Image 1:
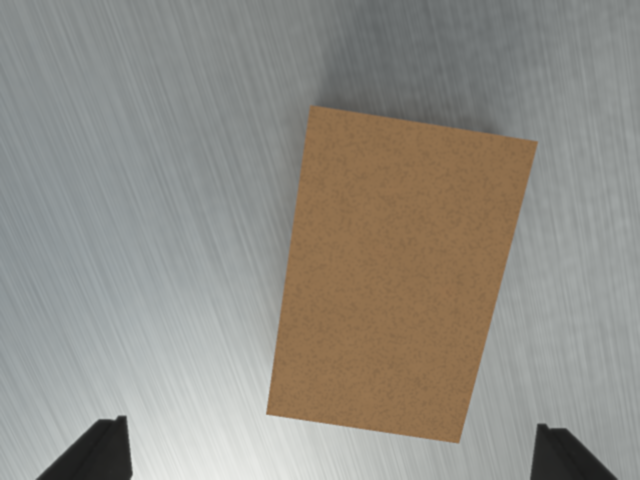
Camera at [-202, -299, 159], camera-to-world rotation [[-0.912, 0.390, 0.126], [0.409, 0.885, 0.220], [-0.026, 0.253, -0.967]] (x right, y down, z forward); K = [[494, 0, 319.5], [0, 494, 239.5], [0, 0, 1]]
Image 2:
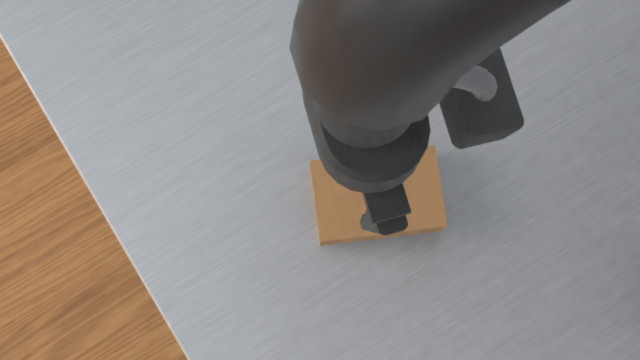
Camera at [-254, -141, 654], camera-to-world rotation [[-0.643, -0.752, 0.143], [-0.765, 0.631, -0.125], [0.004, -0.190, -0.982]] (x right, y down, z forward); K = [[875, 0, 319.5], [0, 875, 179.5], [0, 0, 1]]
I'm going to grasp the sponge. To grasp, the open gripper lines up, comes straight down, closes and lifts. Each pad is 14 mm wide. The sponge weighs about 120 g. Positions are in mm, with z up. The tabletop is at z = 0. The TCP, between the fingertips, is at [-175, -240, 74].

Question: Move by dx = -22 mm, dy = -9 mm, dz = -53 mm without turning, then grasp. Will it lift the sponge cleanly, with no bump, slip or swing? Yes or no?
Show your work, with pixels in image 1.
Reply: Open fingertips: [252, 277] and [525, 280]
Their height above the table: 21 mm
Way in: clear.
The fingers overlap it by 5 mm from their tips.
Width at the pads: 62 mm
Once gripped, the pads press on it about 10° from head-on.
Weight: about 120 g
Center of mass: [386, 274], 1 mm horizontally from the middle of where it's gripped
The pads can hold that.
Answer: Yes

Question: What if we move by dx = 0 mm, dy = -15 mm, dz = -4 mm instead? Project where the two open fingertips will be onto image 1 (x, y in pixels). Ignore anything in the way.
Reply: [102, 374] and [501, 381]

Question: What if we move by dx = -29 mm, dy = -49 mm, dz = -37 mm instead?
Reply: [194, 144] and [526, 146]

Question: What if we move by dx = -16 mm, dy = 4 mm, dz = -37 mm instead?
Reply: [243, 346] and [543, 351]

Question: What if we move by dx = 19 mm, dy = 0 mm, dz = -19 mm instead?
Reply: [92, 421] and [423, 427]

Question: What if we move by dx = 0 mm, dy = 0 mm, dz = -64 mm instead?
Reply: [208, 317] and [455, 320]
